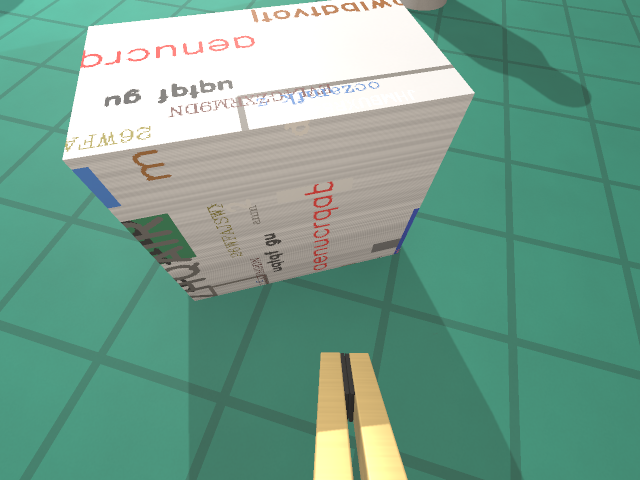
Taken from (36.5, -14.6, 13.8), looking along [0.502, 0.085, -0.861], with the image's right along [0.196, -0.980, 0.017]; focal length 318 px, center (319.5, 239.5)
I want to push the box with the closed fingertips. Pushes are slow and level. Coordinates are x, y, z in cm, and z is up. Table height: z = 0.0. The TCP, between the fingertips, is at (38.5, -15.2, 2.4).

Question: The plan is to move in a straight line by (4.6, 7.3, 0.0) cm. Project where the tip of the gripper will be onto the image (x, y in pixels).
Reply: (194, 220)

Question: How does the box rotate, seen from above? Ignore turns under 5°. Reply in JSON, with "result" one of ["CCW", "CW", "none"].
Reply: {"result": "CW"}
